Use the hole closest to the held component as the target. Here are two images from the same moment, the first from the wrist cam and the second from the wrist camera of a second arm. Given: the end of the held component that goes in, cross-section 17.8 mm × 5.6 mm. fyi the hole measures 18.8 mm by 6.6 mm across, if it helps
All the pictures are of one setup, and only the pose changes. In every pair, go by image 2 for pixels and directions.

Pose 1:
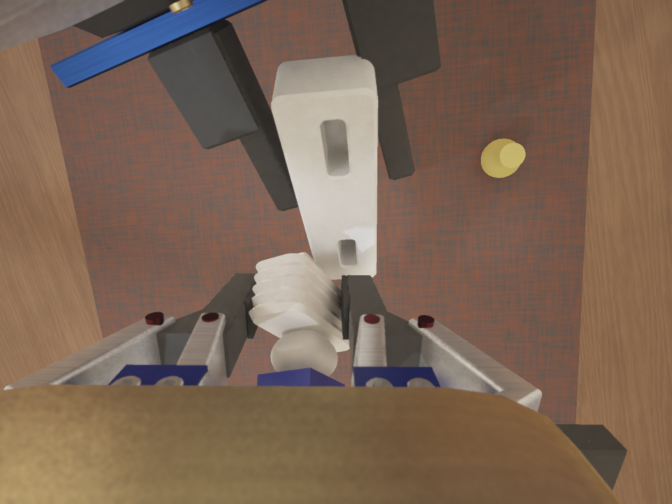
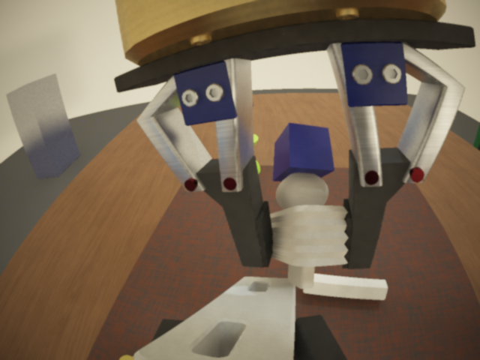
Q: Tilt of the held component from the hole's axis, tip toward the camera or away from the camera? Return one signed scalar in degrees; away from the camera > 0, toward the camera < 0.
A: 0
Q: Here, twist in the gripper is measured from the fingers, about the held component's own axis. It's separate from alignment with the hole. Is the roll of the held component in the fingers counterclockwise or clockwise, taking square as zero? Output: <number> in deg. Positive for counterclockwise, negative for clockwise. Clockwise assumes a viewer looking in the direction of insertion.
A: 27
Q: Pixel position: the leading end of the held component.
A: x=299, y=284
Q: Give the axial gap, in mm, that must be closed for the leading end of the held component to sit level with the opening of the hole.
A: 0 mm

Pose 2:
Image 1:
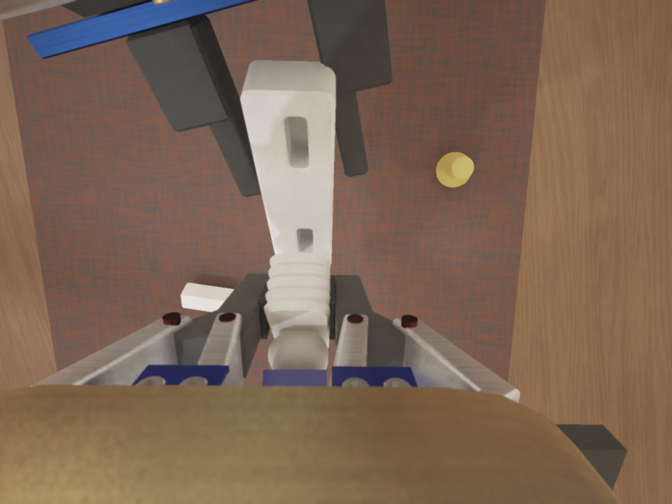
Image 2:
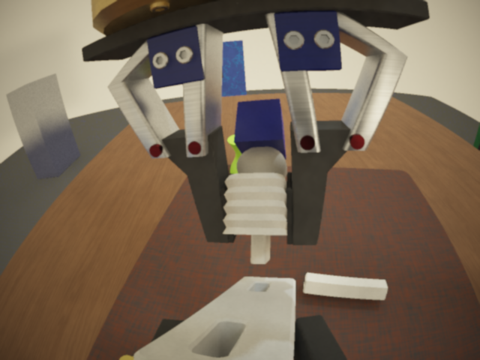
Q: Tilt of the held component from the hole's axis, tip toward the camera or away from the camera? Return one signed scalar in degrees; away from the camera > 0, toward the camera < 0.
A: 0
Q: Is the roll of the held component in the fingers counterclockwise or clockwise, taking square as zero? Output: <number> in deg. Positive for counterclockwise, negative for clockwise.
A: 0
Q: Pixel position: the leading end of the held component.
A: x=260, y=261
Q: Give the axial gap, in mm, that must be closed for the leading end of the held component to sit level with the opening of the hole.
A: 10 mm

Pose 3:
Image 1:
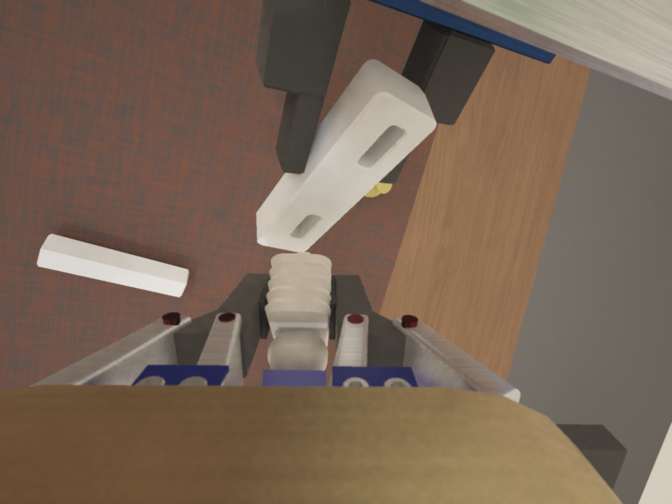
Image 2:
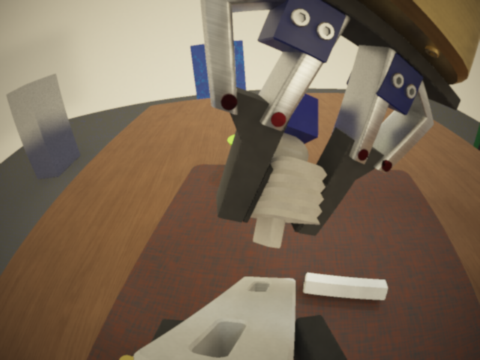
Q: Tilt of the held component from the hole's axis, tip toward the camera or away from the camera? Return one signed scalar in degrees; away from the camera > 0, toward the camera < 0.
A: 1
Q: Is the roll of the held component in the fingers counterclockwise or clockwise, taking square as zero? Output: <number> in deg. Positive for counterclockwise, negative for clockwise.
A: -2
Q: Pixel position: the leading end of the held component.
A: x=265, y=244
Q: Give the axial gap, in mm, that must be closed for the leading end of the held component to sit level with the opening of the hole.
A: 17 mm
